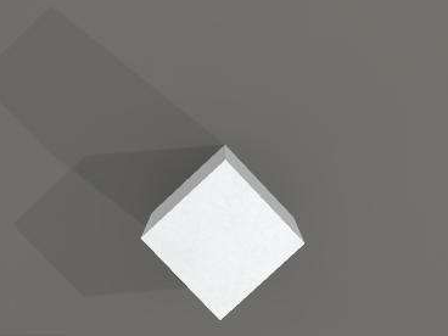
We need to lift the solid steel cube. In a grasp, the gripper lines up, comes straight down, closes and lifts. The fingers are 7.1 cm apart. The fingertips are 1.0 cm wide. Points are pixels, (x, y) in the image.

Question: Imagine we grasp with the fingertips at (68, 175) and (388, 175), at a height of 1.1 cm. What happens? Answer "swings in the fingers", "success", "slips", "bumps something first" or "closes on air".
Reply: slips
